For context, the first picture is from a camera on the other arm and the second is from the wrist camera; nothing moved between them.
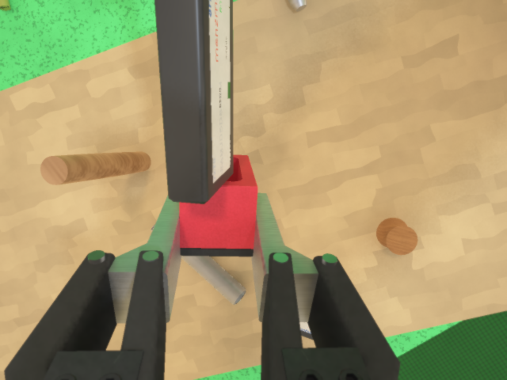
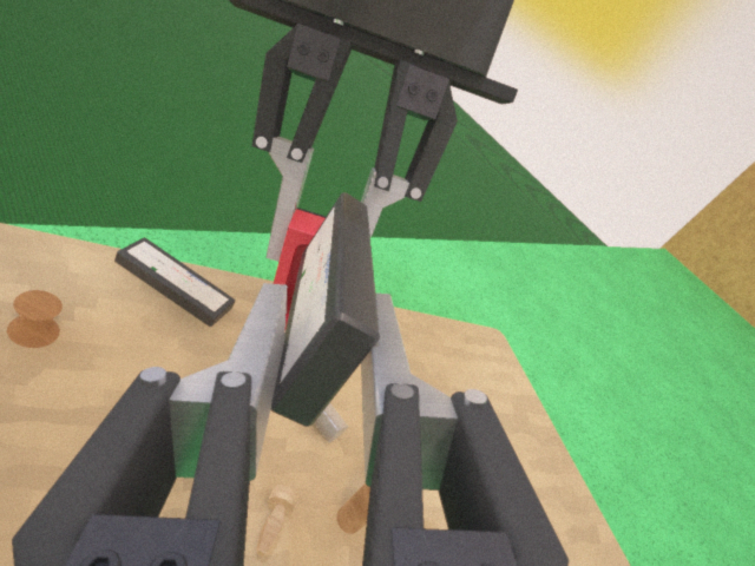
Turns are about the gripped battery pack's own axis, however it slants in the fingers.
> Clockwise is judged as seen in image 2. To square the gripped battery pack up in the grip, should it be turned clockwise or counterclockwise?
counterclockwise
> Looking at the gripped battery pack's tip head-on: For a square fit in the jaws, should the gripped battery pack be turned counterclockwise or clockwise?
clockwise
